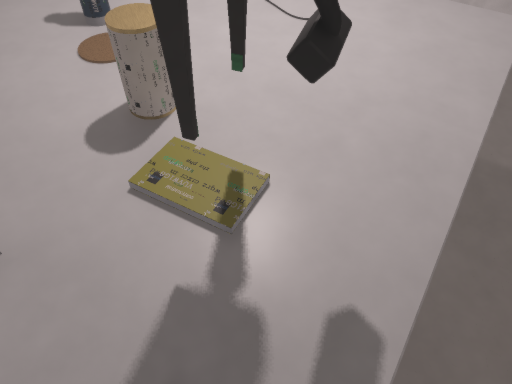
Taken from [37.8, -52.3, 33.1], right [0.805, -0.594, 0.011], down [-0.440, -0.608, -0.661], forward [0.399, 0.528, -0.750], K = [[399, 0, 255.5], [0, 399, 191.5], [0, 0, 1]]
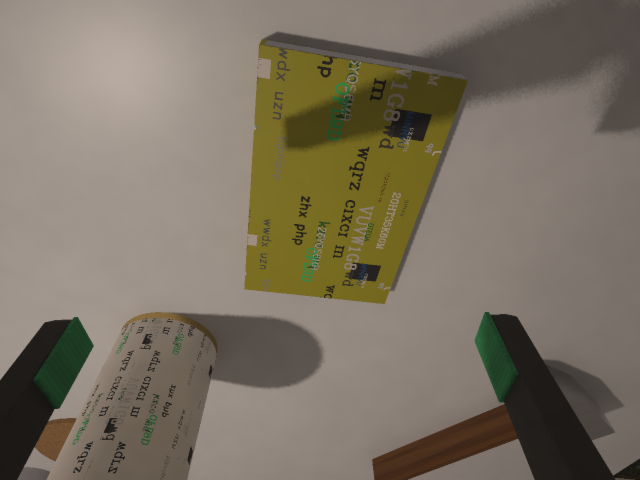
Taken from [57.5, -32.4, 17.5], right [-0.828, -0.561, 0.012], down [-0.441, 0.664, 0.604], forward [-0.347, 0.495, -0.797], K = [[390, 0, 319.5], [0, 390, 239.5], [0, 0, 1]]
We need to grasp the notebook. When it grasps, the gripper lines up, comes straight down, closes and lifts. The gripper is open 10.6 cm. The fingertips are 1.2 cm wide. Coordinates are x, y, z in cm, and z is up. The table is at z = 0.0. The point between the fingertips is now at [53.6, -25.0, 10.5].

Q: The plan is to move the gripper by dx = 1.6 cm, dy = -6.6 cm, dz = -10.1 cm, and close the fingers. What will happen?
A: The fingers miss it, and close on air.
